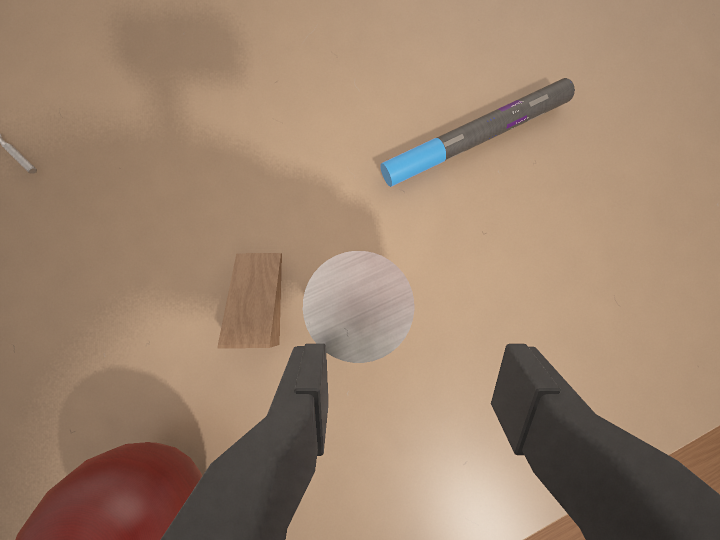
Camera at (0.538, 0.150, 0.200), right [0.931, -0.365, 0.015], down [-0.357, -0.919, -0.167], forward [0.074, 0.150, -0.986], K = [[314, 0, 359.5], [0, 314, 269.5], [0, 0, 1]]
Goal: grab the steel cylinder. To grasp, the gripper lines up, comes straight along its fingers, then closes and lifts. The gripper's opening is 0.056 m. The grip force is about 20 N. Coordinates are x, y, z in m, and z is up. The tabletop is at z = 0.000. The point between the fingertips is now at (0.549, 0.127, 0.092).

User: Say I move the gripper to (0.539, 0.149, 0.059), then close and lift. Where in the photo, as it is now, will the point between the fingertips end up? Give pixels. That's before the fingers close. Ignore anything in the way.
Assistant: (357, 322)

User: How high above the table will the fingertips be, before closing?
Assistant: 0.059 m

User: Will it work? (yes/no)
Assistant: yes
